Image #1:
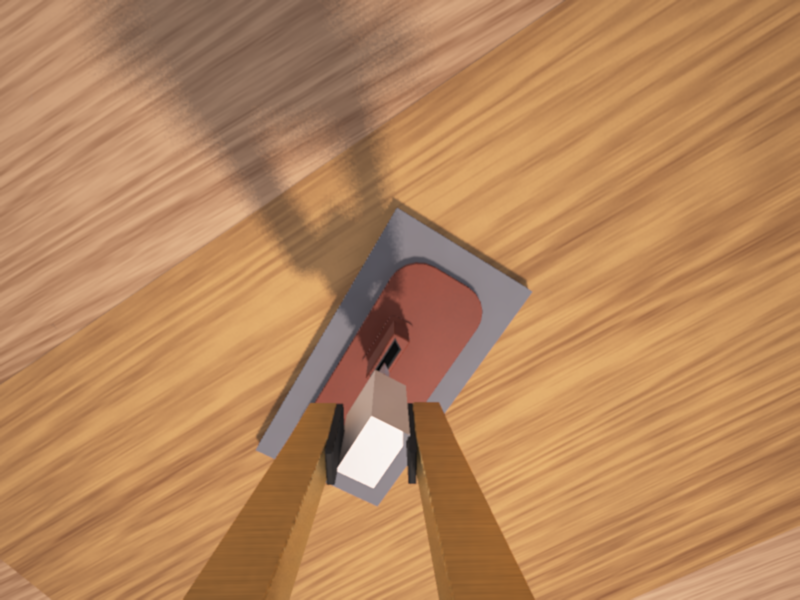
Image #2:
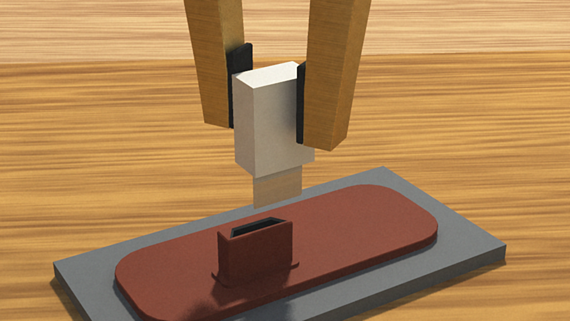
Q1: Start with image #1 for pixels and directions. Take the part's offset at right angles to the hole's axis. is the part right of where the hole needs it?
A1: no
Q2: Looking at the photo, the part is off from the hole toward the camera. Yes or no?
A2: No
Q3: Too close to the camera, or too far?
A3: Too far.
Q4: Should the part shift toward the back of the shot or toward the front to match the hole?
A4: Toward the front
